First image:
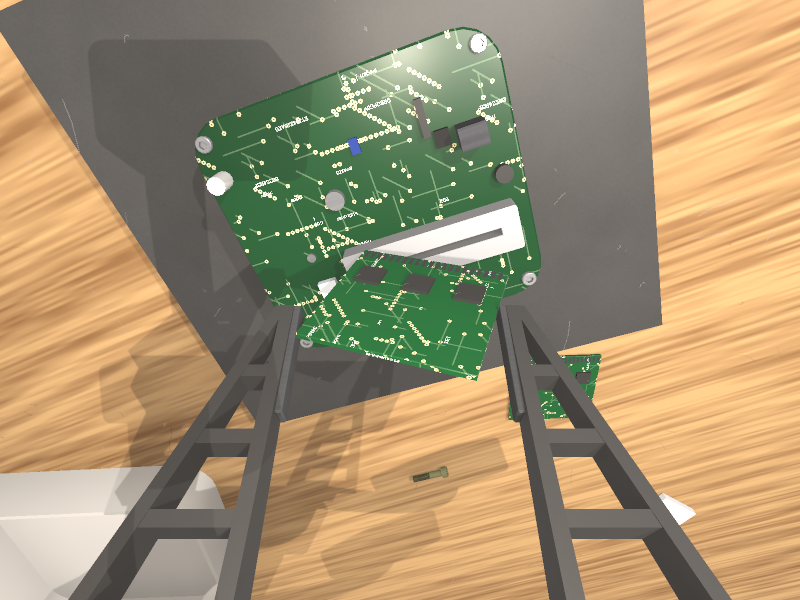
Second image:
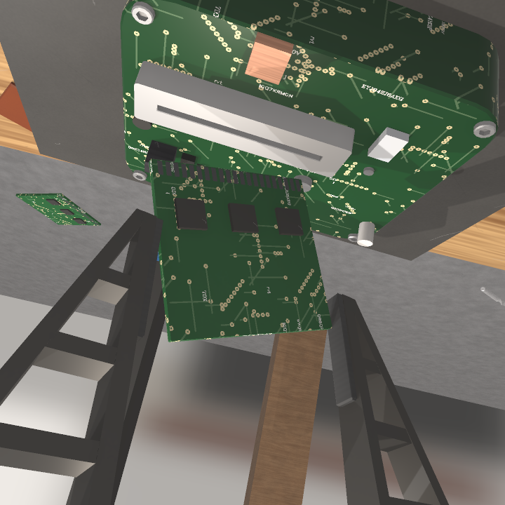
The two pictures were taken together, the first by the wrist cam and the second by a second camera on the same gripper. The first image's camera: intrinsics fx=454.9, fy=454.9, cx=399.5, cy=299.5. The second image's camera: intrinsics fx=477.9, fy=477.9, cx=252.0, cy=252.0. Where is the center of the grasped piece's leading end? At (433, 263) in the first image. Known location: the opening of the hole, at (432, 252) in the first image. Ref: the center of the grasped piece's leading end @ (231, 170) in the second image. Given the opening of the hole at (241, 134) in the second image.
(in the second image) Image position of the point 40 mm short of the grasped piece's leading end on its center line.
(257, 326)

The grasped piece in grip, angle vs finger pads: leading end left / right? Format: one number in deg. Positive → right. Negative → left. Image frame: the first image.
19.9

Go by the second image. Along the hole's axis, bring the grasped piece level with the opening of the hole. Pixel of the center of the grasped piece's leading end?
(240, 136)

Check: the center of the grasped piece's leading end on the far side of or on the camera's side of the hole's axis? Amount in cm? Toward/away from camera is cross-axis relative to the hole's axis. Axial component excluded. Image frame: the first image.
Camera's side, 0.13 cm

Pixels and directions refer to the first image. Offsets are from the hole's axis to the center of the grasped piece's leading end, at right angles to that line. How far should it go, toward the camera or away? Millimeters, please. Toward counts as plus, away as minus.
-1.3 mm

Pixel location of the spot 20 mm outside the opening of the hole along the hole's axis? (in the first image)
(437, 281)

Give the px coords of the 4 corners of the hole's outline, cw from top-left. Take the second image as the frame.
(157, 105), (322, 156), (319, 161), (157, 110)

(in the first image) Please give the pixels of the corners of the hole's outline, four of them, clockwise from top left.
(365, 269), (501, 228), (502, 235), (368, 275)

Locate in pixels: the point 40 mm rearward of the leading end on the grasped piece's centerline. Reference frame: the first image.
(383, 350)

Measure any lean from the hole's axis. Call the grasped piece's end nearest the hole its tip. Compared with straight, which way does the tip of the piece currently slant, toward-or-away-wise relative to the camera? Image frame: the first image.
Toward the camera

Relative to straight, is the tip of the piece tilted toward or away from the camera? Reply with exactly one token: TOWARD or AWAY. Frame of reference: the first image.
TOWARD

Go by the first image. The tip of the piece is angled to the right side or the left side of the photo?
It is angled to the right side.

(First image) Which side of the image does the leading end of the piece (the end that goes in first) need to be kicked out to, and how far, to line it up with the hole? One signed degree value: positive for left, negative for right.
20.8°

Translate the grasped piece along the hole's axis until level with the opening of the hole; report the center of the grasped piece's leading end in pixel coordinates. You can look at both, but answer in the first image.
(431, 249)

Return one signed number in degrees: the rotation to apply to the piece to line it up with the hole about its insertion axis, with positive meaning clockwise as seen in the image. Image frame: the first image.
-18.3

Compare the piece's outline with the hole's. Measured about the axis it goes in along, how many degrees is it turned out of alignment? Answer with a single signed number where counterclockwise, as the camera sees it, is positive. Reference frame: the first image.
-18.3 degrees

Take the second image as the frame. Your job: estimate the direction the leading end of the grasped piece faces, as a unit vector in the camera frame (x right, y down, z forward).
[-0.16, -0.94, 0.29]

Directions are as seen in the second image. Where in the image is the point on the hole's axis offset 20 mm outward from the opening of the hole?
(224, 201)
